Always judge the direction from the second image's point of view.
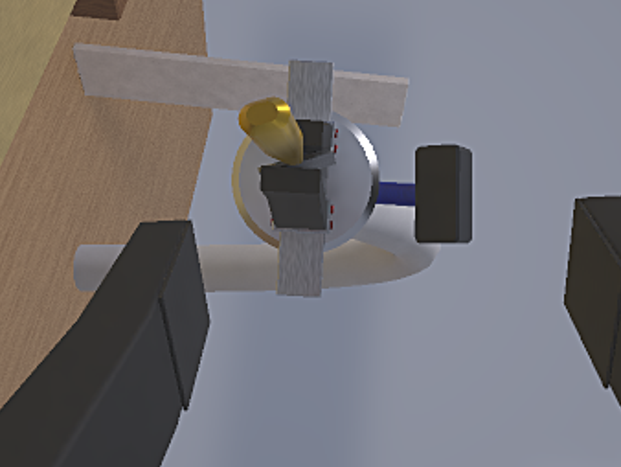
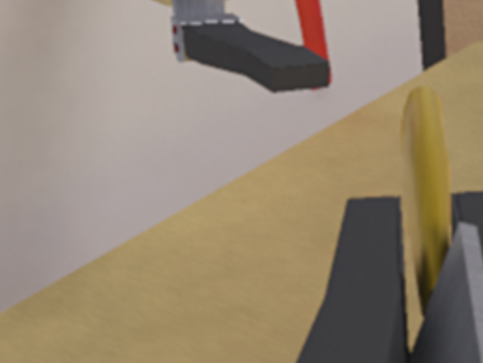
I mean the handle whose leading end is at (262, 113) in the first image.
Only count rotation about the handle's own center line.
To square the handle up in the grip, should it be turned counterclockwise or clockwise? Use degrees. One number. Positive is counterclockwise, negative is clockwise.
20
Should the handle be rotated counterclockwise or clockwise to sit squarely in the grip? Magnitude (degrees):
counterclockwise, 20°
